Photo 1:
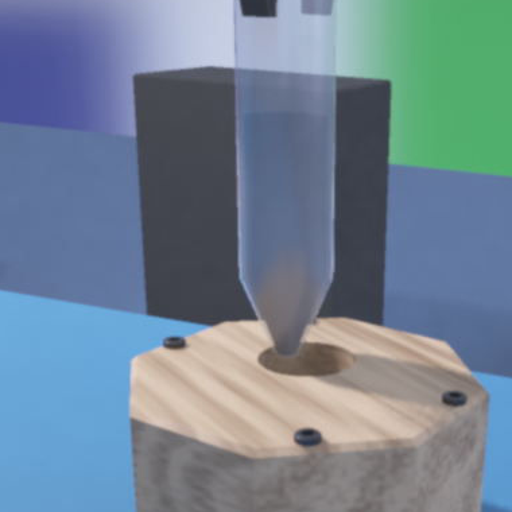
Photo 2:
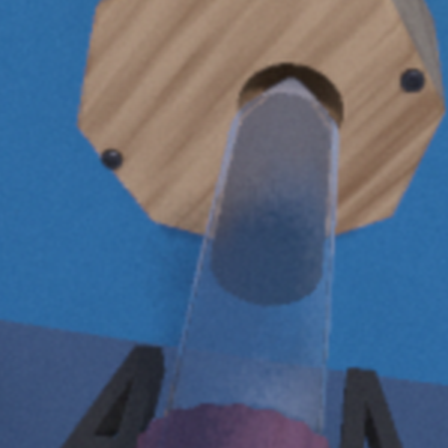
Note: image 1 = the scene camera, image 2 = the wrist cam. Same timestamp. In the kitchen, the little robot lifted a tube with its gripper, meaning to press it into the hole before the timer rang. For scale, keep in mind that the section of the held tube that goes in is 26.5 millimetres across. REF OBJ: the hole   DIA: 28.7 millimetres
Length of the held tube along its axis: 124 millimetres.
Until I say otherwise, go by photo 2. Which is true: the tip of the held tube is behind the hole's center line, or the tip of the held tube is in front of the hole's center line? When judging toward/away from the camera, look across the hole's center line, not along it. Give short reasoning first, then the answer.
Photo 2: leading end at (291,89), hole at (290,109)
Photo 1: leading end at (286,354), hole at (306,358)
Let g be the gap along the axis, d the offset away from photo 2's camera, and s the offset to the right in photo 2
s ≈ -0.6 mm
In photo 2 it looks -5.2 mm out along the axis: 0.54 g + 0.84 d = -5.2
In photo 1 it looks 1.0 mm out along the axis: 0.93 g - 0.17 d + 0.32 s = 1.0
Solving: g = 0.1 mm, d = -6.3 mm
So: In front
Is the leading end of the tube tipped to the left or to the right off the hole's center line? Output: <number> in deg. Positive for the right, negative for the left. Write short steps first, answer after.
Leading end at (291,89)
50 mm back along its center line: (274,208)
If it were straight, that would be at (270,209)
The difference has a component of 3.2 px to the right
At about 4.65 px/mm, that's 3.2 / 4.65 = 0.7 mm
Its tail end leans asin(0.7 / 50) = 1° that way, so its leading end points to the left
So: -1
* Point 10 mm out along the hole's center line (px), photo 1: (307,326)
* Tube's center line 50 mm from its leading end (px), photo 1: (286,184)
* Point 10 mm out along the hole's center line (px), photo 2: (287,129)
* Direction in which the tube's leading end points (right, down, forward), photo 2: [0.09, -0.71, 0.70]
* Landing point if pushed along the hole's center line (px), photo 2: (291,89)
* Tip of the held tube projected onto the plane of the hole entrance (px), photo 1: (286,355)
